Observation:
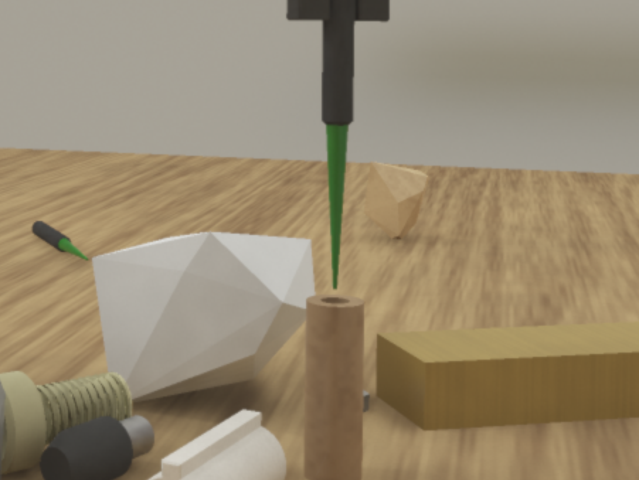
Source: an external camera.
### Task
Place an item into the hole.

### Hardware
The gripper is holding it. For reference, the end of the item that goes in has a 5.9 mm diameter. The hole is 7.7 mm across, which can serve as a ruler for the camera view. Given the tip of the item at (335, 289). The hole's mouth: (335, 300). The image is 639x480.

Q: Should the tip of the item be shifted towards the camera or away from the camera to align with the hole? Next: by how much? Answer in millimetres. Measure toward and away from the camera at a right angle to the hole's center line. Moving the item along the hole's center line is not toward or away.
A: 0.0 mm

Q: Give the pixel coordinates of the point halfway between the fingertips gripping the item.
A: (338, 20)

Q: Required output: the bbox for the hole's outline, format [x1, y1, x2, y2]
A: [320, 297, 349, 303]

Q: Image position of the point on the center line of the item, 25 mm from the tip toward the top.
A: (336, 193)

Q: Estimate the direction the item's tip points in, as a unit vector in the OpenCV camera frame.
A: [-0.01, 1.00, 0.00]

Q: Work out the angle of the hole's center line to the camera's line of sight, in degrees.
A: 78.0

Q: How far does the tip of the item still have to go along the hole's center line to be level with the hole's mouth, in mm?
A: 2.9 mm

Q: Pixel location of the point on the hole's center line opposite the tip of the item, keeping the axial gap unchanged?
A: (335, 289)

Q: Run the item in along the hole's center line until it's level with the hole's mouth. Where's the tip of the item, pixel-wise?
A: (334, 300)
